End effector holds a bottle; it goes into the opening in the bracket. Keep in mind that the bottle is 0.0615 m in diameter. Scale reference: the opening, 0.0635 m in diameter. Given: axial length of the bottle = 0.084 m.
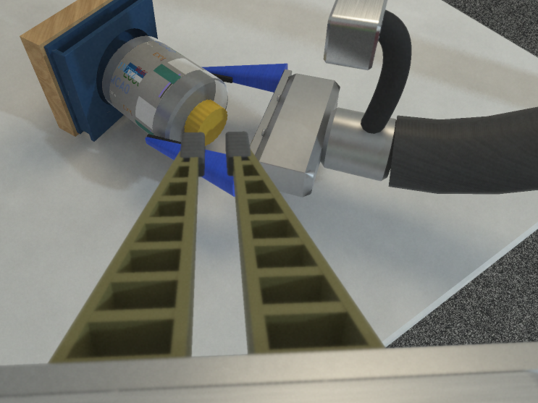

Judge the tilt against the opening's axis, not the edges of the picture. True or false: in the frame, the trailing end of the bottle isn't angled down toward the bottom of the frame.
False
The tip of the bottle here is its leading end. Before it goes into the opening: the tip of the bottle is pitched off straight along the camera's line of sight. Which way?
Away from the lens
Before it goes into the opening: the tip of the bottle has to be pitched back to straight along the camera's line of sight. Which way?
Toward the lens
